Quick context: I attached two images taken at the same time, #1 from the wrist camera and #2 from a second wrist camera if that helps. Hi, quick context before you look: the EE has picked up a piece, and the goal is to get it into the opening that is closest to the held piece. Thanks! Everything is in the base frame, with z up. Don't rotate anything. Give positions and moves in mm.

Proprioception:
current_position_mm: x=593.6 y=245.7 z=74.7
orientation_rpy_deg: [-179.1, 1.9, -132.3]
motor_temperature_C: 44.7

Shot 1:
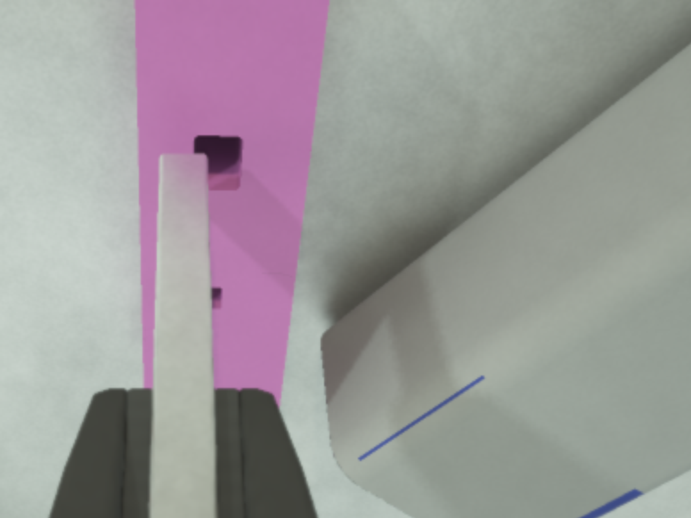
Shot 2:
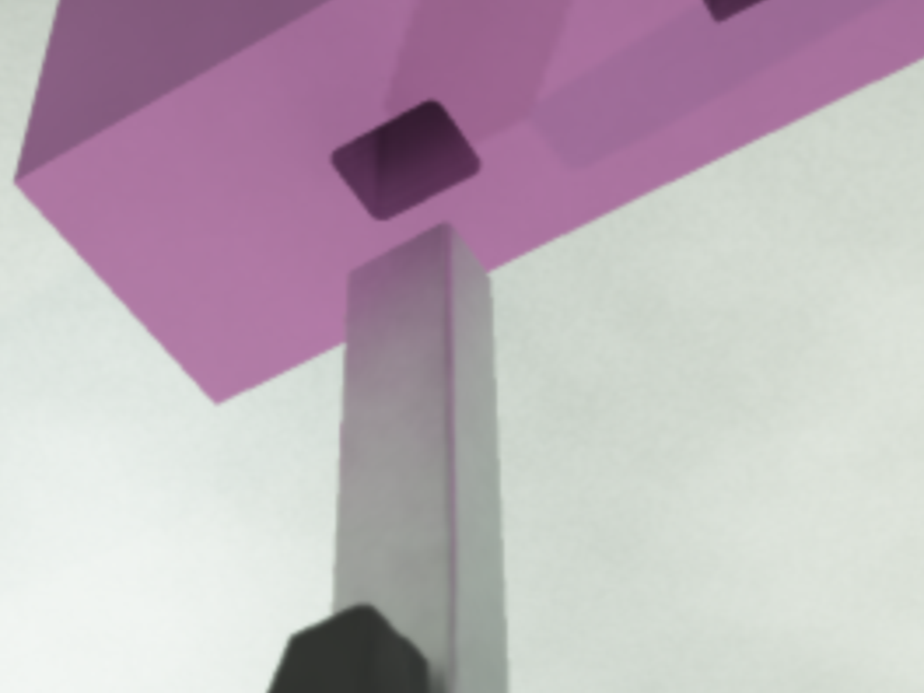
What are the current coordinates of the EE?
x=593.6 y=245.7 z=74.7

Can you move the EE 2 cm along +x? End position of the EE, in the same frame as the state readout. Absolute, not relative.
x=613.6 y=245.7 z=74.7

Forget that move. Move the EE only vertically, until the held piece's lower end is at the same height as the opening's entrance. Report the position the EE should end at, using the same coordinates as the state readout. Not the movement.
x=593.6 y=245.7 z=68.8
